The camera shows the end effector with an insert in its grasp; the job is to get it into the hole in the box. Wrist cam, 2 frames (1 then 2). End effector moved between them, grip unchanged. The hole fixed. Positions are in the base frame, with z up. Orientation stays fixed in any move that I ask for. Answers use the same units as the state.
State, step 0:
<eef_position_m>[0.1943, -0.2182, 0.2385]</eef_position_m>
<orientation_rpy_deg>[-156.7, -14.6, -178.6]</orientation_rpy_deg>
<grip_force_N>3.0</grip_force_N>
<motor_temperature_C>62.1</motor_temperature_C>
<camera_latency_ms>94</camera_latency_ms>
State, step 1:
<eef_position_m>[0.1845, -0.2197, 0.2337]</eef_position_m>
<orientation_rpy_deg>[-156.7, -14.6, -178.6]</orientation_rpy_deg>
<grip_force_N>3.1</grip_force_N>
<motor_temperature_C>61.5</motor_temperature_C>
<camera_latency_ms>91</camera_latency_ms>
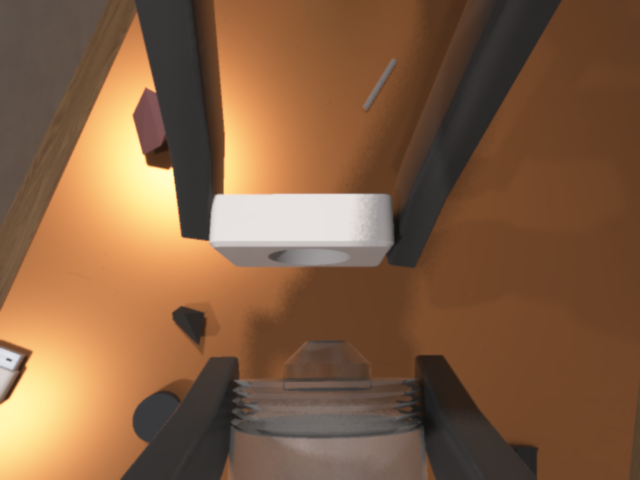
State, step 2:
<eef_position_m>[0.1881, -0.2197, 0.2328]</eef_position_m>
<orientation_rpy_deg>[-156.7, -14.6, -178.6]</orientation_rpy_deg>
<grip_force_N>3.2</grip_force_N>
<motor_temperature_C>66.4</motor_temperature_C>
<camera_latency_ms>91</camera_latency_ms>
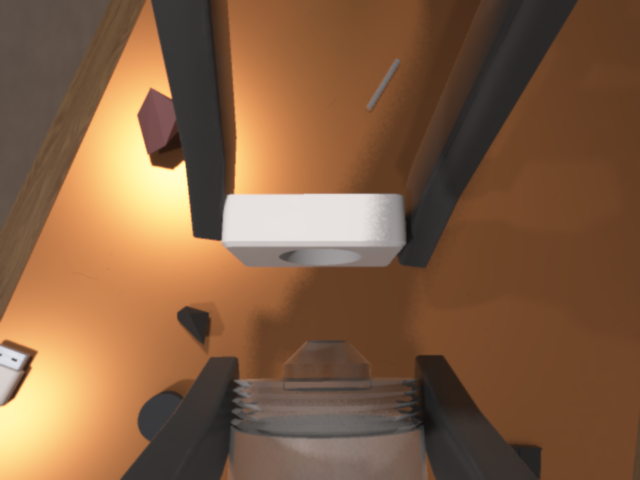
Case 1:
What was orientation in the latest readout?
[-156.7, -14.6, -178.6]
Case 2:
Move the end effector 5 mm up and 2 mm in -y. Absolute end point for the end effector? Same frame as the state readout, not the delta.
[0.1881, -0.2217, 0.2378]
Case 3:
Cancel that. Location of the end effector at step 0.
[0.1943, -0.2182, 0.2385]
